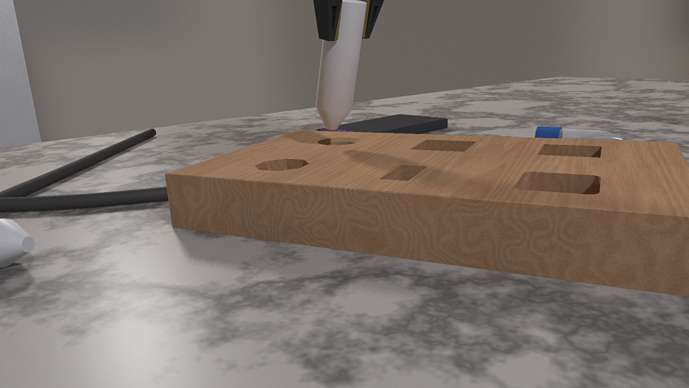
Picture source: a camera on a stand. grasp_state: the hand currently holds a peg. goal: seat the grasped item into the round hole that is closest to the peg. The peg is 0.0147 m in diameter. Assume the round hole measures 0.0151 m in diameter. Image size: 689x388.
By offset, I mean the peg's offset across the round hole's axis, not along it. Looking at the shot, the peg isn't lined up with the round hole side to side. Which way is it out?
Left

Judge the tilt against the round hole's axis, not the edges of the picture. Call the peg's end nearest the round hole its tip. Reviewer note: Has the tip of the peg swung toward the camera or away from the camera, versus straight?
The tip has swung 9° away from the camera.

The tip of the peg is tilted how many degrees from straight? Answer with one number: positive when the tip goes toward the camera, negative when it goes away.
-9°

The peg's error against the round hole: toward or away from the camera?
Toward

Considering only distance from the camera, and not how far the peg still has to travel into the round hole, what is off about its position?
It is too close to the camera

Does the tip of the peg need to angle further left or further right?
Further right
